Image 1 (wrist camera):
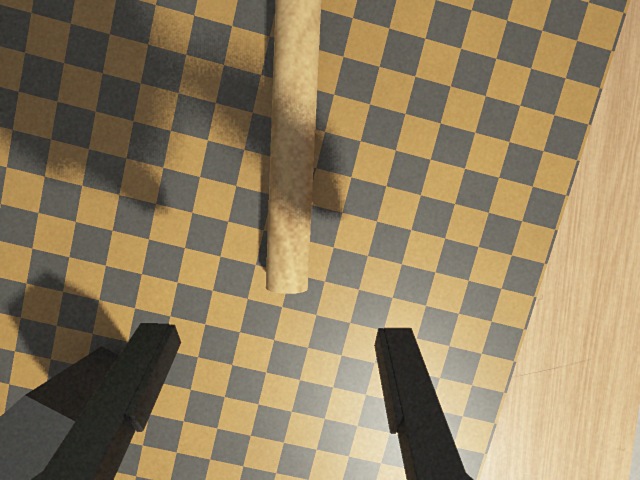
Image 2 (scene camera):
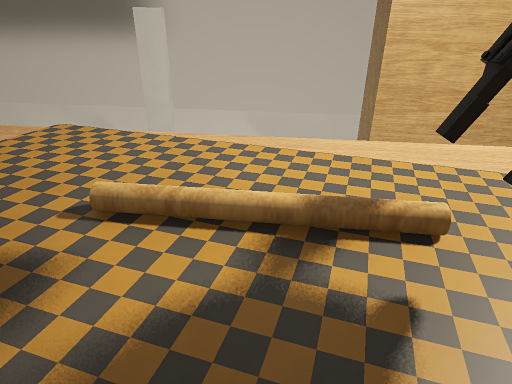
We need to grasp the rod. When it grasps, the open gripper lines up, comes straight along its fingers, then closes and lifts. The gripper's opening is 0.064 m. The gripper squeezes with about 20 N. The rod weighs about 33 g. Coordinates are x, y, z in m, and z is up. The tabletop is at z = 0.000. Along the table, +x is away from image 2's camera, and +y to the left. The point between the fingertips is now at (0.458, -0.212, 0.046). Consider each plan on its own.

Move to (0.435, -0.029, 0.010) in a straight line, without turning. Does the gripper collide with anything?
Yes.

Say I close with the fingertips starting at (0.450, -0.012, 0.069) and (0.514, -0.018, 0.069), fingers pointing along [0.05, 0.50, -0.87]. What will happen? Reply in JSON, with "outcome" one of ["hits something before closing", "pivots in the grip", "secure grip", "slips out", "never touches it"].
{"outcome": "never touches it"}

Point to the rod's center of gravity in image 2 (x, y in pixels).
(261, 206)

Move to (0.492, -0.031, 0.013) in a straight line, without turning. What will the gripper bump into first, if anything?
Nothing

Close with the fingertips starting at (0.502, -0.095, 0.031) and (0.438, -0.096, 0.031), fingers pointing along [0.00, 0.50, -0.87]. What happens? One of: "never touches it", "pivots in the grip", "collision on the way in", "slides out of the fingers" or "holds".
never touches it

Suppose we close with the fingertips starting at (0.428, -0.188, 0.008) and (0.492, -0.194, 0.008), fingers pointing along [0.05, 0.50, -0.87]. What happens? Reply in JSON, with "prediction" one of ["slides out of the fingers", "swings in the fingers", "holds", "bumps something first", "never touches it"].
{"prediction": "holds"}

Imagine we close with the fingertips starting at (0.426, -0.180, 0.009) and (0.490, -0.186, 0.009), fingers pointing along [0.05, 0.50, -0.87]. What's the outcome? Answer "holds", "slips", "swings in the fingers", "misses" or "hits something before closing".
holds

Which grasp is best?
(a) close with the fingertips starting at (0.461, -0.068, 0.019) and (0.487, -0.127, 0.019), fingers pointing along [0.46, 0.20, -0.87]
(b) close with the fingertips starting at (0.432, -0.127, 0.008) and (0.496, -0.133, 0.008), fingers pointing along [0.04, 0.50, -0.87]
(b)

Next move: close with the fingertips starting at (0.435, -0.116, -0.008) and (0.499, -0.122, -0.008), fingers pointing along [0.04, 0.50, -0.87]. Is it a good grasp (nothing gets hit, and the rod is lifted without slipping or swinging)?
No.
